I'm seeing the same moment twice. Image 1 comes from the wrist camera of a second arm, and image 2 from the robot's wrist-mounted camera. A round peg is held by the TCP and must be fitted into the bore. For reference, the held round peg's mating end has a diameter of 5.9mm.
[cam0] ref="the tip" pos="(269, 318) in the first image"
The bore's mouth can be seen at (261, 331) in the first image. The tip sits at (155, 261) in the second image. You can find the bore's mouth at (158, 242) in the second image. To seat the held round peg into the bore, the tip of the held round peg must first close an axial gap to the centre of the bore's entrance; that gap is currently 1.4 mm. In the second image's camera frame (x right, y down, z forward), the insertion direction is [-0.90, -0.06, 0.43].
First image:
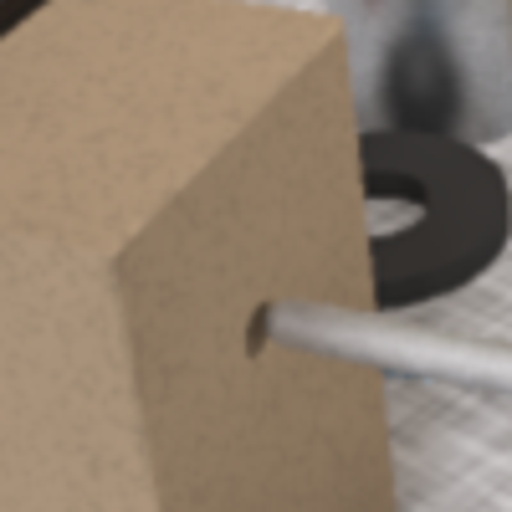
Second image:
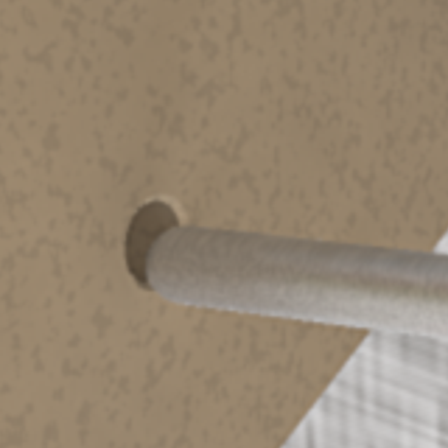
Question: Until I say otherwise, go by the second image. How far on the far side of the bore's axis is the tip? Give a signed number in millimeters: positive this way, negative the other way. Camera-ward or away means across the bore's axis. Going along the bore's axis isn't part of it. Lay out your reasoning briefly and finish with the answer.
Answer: The second image: tip at (155, 261), bore at (158, 242)
The first image: tip at (269, 318), bore at (261, 331)
Let g be the gap along the axis, d the offset away from the second image's camera, and s the offset downward in the second image
s ≈ 1.4 mm
In the second image it looks 0.0 mm out along the axis: 0.76 g + 0.64 d = 0.0
In the first image it looks -1.7 mm across the axis (down is positive): 1.0 d - 0.05 s = -1.7
Solving: g = 1.4 mm, d = -1.6 mm
Answer: -1.6
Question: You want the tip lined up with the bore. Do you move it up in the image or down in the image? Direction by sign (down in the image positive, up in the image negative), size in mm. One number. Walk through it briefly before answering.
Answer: Tip at (155, 261), bore at (158, 242)
Gap along the axis ≈ 1.4 mm
Pushed straight in, it lands at (141, 259)
Its miss has a component of 18.3 px down in the image
Scale that way ≈ 13.3 px/mm
Offset = 18.3 / 13.3 = 1.4 mm
Answer: -1.4
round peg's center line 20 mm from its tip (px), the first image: (424, 351)
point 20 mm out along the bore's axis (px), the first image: (415, 364)
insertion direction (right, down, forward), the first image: [-0.94, -0.14, 0.32]
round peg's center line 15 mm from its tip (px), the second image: (318, 280)
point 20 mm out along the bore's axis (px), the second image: (375, 268)
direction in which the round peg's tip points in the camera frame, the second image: [-0.90, -0.06, 0.43]
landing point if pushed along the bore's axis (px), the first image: (259, 316)
